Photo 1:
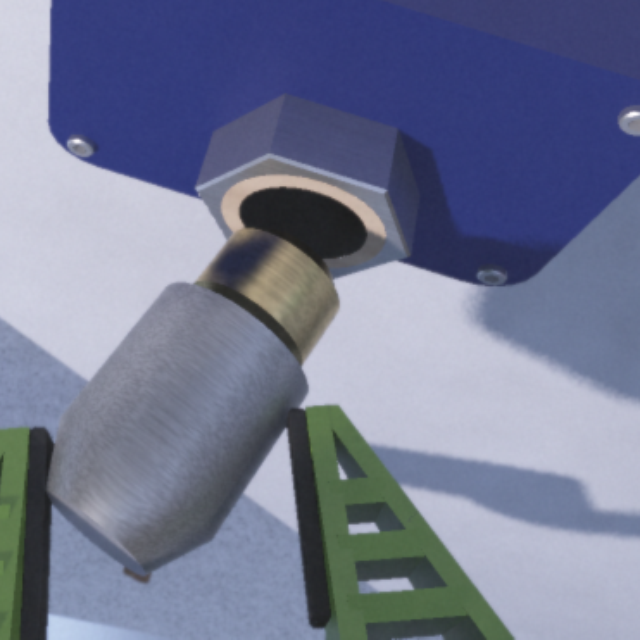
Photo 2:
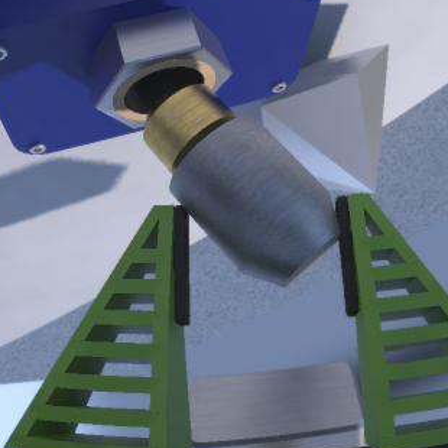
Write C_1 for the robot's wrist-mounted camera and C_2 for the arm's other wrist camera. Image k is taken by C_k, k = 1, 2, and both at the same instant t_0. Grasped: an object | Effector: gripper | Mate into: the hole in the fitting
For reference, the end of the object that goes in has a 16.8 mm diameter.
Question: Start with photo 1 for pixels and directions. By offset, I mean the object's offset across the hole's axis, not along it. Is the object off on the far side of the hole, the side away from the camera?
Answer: Yes
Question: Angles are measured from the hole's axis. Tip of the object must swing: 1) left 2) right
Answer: 1
